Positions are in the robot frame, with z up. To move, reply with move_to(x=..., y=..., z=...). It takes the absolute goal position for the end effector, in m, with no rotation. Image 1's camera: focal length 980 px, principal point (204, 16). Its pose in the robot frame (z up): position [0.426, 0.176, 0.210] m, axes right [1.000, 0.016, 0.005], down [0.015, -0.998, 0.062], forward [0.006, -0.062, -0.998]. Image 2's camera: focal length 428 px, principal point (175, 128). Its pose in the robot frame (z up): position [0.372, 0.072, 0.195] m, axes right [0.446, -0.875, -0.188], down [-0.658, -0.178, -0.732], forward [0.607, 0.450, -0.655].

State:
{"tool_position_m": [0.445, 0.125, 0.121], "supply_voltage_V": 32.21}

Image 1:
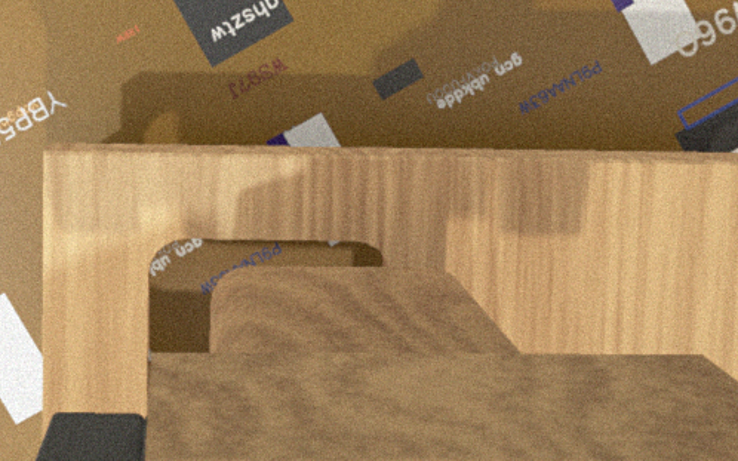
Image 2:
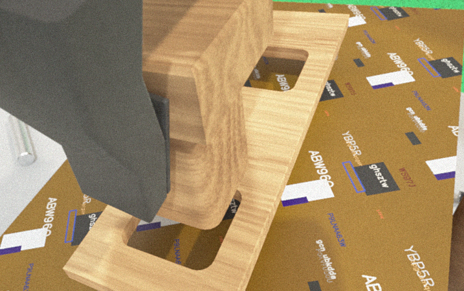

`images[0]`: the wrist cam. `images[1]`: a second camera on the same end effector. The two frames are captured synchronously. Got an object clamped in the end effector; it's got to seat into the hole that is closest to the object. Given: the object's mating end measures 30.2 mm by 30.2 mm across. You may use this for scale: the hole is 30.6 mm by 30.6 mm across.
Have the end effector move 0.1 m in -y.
move_to(x=0.445, y=0.025, z=0.121)
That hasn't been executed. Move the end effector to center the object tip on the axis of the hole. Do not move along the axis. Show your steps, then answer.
Now at [0.445, 0.125, 0.121]
Move by [-0.008, 0.000, 0.000]
x: 0.445 - 0.008 = 0.437
y: 0.125 + 0.000 = 0.125
z: 0.121 + 0.000 = 0.121
So: move_to(x=0.437, y=0.125, z=0.121)
